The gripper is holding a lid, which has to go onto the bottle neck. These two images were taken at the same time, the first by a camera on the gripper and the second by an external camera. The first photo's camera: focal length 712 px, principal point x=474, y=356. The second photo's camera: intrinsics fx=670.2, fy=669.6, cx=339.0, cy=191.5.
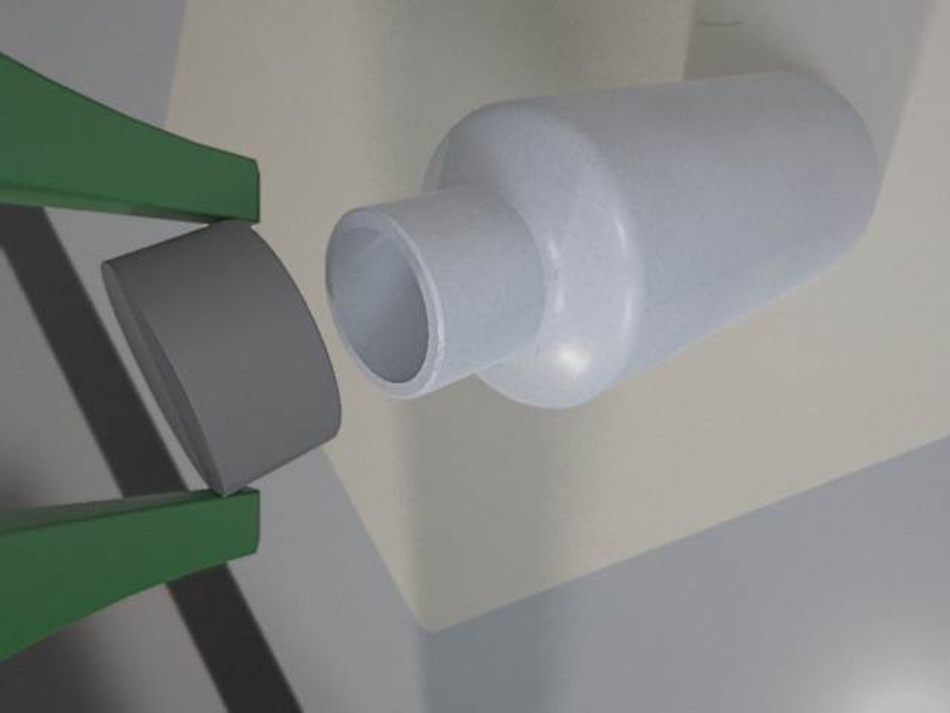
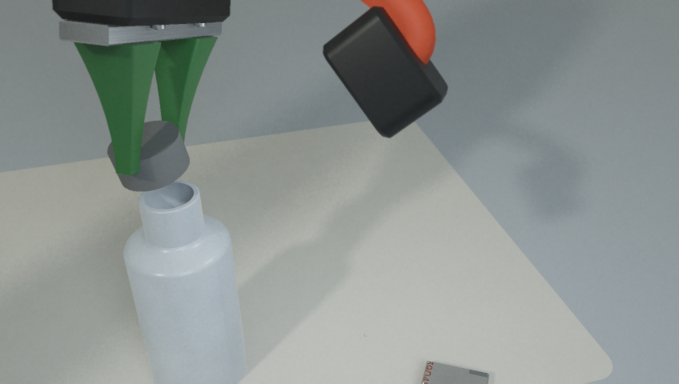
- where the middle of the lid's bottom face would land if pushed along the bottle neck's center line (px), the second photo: x=160, y=194

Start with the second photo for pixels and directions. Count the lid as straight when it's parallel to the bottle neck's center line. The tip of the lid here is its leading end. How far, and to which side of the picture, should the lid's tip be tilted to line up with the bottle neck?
10° to the left

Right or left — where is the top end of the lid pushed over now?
It is pushed over to the left.
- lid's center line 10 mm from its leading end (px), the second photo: x=146, y=148
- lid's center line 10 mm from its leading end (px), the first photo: x=195, y=369

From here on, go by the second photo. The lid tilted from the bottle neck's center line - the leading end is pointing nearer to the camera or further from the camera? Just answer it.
further

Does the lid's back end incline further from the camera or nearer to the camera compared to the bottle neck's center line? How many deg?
2° nearer
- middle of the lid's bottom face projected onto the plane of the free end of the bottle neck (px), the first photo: x=360, y=307
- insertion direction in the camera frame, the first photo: [0.73, -0.30, 0.62]
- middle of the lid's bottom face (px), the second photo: x=155, y=169
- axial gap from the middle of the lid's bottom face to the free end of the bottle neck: 11.2 mm
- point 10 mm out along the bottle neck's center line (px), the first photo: x=304, y=329
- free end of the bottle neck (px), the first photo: x=376, y=306

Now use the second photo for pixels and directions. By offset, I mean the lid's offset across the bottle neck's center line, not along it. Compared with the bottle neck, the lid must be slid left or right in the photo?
Right

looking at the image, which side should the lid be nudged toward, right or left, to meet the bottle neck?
right
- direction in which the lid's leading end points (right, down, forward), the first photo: [0.78, -0.41, 0.48]
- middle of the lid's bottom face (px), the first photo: x=279, y=332
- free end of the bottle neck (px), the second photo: x=168, y=195

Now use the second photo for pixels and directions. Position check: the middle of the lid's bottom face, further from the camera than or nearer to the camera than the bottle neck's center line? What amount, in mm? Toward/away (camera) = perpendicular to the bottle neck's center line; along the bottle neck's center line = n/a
2.0 mm further

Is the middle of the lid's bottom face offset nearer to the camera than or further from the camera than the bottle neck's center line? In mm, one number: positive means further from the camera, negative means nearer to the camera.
2.0

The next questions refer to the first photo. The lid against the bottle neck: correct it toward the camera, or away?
toward the camera
